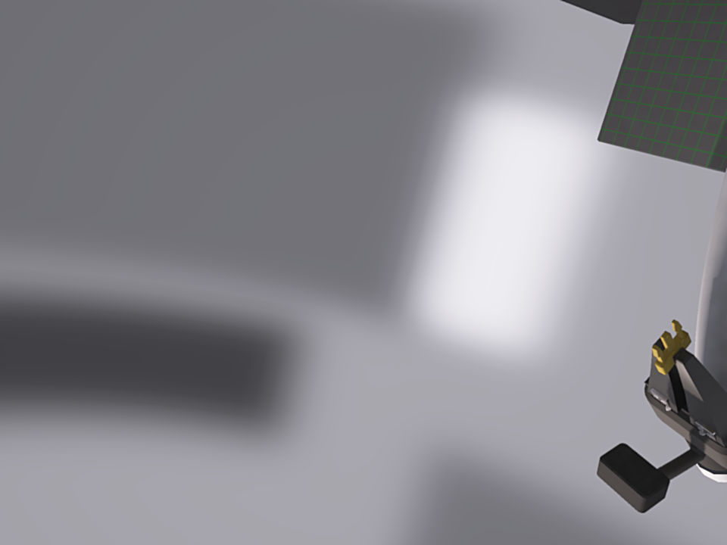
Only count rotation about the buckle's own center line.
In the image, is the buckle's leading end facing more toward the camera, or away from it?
toward
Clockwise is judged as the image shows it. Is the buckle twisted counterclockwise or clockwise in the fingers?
counterclockwise
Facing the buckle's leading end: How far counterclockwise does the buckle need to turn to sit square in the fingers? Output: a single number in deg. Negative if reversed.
-5
